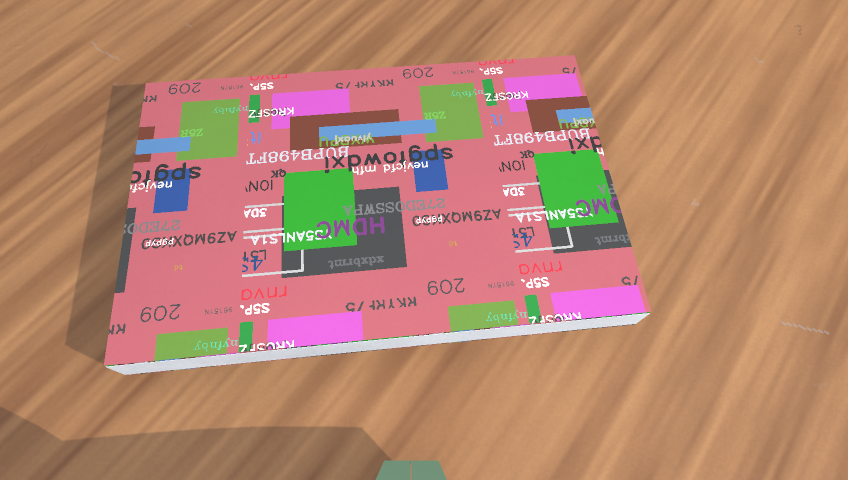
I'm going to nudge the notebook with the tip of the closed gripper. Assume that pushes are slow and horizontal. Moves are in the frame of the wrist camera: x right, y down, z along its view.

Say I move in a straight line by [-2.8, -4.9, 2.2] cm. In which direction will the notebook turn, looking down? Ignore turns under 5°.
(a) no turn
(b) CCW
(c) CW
c

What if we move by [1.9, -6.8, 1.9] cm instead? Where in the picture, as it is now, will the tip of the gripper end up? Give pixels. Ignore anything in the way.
[487, 176]

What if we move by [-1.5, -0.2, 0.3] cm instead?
[345, 460]
